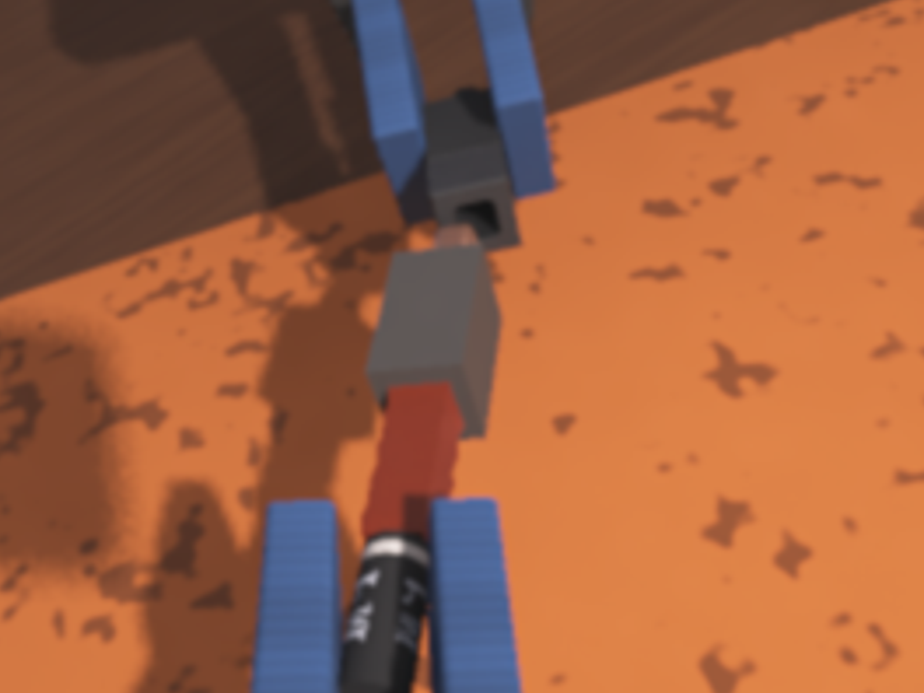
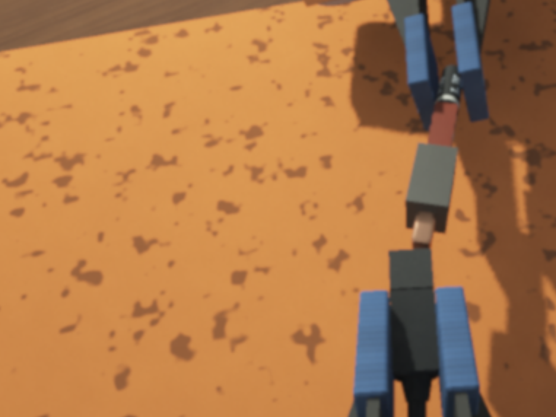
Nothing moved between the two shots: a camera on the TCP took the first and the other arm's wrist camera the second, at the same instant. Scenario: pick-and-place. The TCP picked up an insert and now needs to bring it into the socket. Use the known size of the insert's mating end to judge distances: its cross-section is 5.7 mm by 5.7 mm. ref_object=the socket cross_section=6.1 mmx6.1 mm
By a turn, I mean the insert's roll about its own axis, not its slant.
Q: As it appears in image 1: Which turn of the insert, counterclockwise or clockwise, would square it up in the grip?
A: Clockwise

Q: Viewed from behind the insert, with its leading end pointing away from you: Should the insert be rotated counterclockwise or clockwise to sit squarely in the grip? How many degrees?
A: 16 deg clockwise

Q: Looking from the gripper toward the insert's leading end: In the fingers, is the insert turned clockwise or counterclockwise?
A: Counterclockwise

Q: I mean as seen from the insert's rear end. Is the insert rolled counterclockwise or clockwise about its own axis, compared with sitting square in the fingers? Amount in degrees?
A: 16 deg counterclockwise
